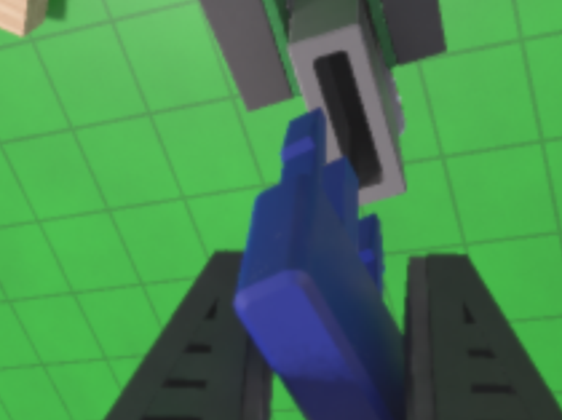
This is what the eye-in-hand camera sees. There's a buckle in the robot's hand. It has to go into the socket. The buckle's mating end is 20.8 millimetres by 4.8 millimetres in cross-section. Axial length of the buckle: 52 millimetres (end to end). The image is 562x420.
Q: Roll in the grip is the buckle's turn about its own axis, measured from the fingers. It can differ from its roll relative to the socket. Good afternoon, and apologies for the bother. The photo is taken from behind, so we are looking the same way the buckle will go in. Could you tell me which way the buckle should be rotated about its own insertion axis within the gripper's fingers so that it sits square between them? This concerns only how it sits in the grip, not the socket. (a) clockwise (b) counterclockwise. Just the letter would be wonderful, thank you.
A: a

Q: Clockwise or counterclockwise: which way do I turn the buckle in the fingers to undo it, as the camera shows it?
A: clockwise

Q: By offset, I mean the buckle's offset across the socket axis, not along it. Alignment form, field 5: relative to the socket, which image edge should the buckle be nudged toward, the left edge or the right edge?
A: Right edge

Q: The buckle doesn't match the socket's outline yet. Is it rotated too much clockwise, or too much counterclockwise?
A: It's rotated too much counterclockwise.

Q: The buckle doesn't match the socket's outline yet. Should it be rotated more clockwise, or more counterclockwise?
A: It should be rotated more clockwise.
